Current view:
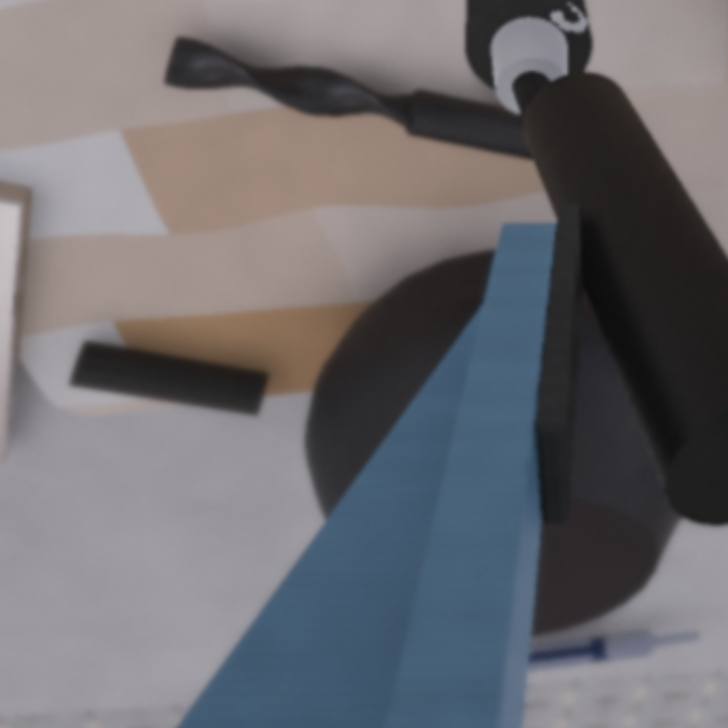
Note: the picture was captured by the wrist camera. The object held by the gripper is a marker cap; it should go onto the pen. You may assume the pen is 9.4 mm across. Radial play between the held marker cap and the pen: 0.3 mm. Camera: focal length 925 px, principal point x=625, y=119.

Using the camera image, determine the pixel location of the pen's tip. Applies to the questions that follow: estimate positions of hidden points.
x=533, y=114
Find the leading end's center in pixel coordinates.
x=577, y=120
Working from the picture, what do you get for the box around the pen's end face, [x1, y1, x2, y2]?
[521, 104, 545, 124]
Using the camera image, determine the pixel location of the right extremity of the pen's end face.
x=545, y=113
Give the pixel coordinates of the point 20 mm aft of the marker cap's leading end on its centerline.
x=631, y=226
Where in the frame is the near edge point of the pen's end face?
x=532, y=104
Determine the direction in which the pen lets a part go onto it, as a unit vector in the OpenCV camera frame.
[-0.12, -0.62, 0.78]
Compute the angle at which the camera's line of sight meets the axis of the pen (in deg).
38°
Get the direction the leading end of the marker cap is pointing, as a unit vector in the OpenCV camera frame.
[-0.29, -0.48, 0.83]
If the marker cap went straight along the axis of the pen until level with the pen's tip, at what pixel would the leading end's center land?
x=573, y=93
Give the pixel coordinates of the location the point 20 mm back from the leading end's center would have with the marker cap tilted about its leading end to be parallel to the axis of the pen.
x=593, y=255
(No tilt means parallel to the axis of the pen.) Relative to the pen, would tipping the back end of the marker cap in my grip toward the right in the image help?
No
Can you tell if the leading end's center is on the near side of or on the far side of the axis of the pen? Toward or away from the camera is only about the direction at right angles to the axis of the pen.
Near side
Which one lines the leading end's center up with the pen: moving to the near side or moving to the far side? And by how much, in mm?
Far side, 2.4 mm
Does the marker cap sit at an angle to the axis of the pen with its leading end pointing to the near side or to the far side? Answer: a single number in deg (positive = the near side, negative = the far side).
-8
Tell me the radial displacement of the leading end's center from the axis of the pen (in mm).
5.3 mm
